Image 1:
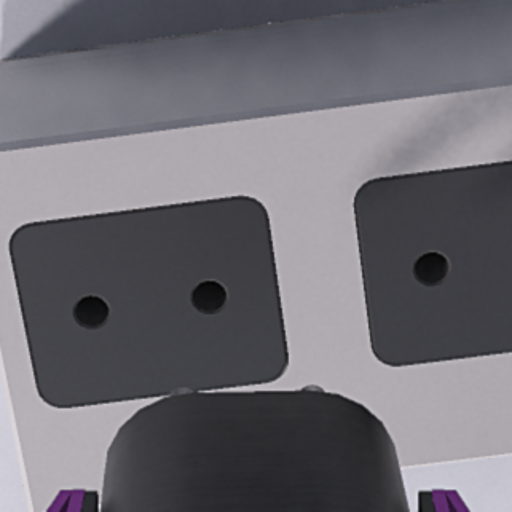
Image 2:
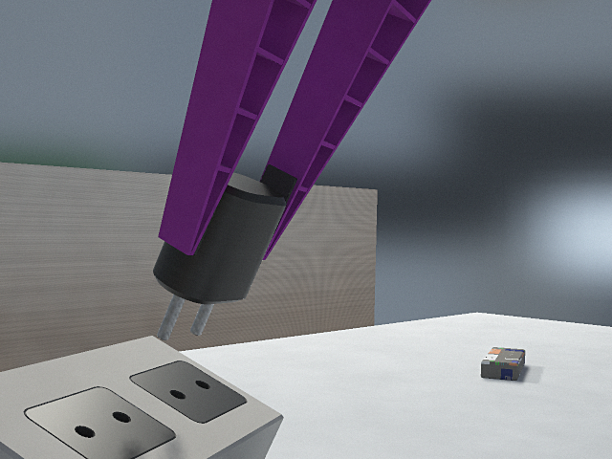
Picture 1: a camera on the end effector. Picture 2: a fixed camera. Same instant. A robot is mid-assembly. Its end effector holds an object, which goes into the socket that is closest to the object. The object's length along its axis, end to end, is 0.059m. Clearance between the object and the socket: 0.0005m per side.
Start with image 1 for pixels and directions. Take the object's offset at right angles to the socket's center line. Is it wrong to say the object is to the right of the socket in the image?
No

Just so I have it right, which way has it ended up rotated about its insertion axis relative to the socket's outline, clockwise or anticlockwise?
Clockwise

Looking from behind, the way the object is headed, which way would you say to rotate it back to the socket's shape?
Counterclockwise.

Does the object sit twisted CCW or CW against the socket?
It sits twisted 8° CW.

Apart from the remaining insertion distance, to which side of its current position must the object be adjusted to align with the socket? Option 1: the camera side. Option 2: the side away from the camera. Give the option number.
1

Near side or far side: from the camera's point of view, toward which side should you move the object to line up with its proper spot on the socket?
Near side
